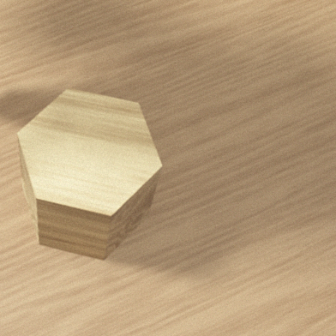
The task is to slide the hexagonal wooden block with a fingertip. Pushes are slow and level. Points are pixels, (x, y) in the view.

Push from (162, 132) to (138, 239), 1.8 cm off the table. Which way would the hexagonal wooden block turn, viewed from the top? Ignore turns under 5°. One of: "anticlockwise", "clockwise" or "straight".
clockwise
